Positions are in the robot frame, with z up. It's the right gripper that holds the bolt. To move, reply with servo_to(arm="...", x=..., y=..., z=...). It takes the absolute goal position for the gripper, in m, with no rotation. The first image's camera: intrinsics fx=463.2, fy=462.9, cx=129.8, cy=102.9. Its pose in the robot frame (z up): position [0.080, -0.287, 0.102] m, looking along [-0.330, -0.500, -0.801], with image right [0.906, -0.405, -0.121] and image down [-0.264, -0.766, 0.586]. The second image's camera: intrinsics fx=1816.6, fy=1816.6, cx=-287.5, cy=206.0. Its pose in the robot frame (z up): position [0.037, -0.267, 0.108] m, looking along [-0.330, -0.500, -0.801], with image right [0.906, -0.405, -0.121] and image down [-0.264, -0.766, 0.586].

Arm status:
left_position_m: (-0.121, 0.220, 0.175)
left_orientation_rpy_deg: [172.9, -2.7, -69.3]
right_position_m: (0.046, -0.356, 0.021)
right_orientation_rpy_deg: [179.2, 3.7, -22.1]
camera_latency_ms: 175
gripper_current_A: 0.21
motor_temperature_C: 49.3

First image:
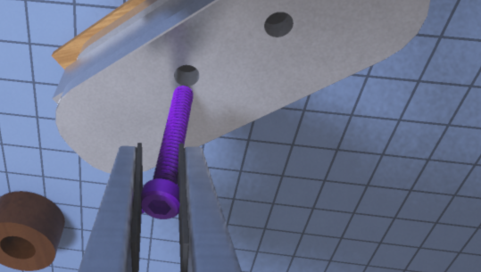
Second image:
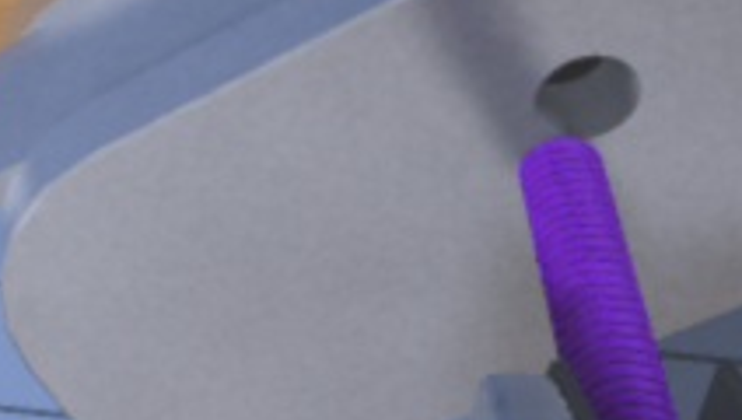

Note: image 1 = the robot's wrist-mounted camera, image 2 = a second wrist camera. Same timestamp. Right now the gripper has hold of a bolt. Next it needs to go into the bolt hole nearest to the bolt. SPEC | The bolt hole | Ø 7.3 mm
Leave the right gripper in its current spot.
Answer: servo_to(arm="right", x=0.046, y=-0.356, z=0.021)
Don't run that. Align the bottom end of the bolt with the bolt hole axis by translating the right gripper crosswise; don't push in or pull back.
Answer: servo_to(arm="right", x=0.049, y=-0.351, z=0.021)
